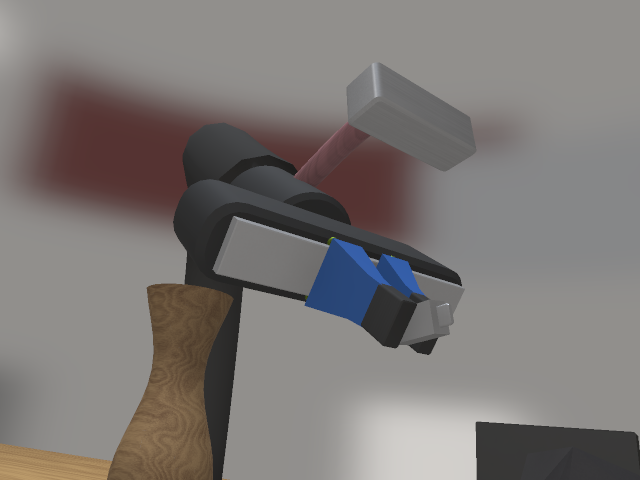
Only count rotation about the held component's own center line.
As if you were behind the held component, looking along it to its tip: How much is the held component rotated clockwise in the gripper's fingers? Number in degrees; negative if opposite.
7

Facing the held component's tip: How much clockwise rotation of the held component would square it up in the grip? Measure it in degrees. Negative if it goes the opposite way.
7

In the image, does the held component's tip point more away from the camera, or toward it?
toward
